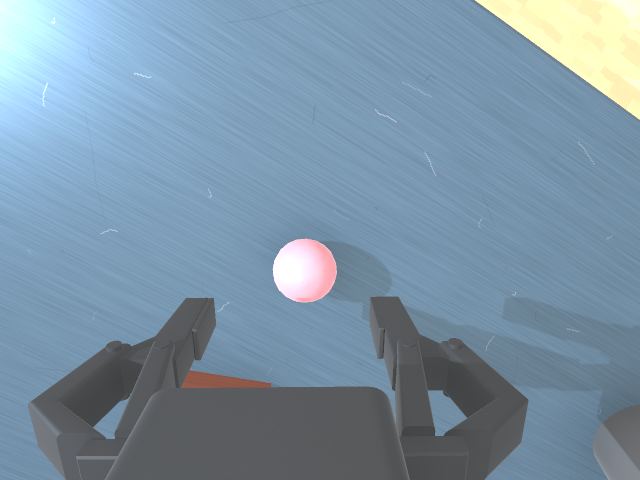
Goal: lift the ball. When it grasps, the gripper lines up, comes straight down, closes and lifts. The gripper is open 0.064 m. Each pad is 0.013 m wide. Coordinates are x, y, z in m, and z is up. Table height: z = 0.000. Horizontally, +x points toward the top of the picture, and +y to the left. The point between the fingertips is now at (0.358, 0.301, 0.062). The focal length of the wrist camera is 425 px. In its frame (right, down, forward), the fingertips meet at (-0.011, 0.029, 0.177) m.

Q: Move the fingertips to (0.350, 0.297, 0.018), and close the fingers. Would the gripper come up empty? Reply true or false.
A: false

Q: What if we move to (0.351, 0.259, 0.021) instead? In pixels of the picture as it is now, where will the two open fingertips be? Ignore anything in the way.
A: (315, 286) and (440, 285)

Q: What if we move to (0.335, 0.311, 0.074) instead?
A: (189, 377) and (347, 376)

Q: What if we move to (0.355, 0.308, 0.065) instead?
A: (197, 321) and (352, 320)

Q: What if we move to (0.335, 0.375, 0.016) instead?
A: (97, 310) and (217, 309)

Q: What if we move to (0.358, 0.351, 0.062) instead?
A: (94, 312) and (249, 310)

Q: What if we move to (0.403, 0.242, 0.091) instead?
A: (368, 226) and (568, 225)

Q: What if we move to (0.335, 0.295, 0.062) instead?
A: (233, 359) and (381, 358)

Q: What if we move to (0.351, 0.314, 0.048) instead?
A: (193, 310) and (335, 309)
